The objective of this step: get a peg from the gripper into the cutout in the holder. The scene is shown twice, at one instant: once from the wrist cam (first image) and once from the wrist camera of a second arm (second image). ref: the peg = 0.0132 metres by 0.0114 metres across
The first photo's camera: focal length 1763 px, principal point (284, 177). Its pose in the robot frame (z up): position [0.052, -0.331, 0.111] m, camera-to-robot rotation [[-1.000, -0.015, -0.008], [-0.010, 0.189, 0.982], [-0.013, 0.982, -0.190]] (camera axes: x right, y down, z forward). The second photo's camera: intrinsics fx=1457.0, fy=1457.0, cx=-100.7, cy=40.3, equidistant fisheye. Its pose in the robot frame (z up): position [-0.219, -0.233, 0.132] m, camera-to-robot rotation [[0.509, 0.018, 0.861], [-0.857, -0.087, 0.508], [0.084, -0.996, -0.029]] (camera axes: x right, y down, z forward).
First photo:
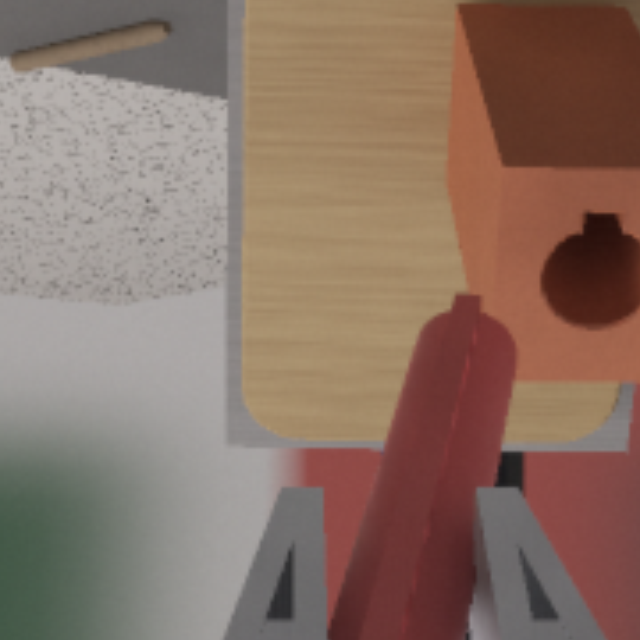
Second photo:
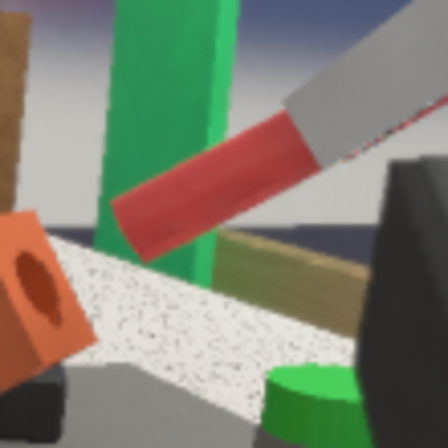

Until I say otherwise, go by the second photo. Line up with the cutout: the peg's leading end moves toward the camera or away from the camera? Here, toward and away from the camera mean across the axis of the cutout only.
toward

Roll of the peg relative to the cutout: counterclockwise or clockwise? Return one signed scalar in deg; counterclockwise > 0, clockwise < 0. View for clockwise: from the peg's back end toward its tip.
1

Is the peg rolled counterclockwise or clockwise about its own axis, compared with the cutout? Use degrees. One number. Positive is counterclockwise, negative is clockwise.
1

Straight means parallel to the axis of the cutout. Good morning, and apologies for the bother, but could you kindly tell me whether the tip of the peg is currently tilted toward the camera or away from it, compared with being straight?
Toward

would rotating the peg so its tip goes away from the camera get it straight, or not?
yes
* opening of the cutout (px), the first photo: (598, 278)
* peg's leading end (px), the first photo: (466, 354)
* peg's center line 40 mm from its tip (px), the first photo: (413, 566)
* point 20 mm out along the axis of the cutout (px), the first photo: (629, 365)
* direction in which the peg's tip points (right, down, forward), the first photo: [0.21, -0.39, 0.90]
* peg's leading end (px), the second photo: (126, 227)
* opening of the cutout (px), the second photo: (38, 283)
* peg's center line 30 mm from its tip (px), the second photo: (270, 152)
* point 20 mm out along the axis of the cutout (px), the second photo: (130, 233)
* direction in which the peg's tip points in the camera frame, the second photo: [-0.85, 0.48, 0.24]
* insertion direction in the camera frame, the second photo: [-0.75, 0.50, 0.43]
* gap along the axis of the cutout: 0.013 m
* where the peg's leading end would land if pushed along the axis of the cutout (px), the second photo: (69, 258)
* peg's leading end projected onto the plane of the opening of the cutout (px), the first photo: (455, 298)

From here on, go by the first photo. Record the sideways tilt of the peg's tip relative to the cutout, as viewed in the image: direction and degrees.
Right, 11°
